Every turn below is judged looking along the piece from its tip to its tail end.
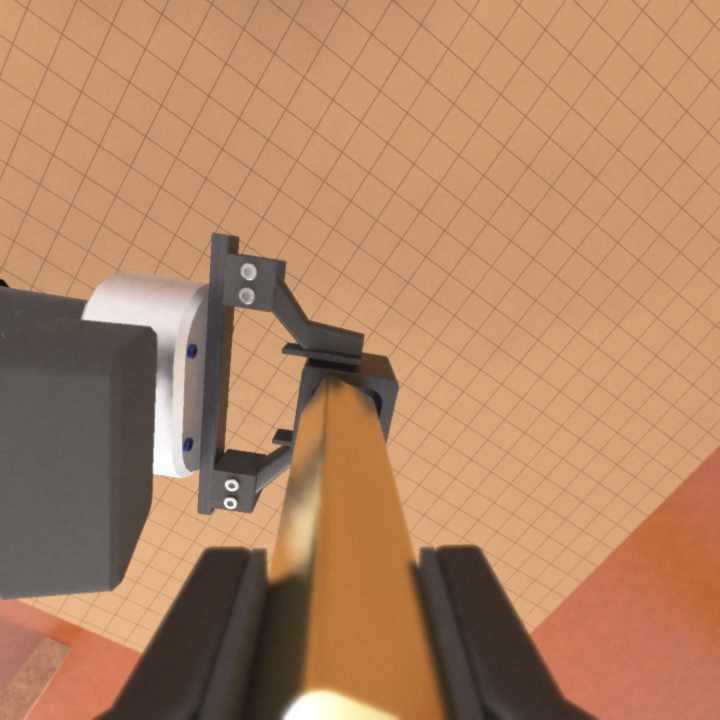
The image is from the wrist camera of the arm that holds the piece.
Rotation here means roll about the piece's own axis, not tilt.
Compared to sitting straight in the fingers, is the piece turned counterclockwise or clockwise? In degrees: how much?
counterclockwise, 31 degrees

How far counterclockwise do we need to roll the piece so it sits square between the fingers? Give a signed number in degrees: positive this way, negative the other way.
-31
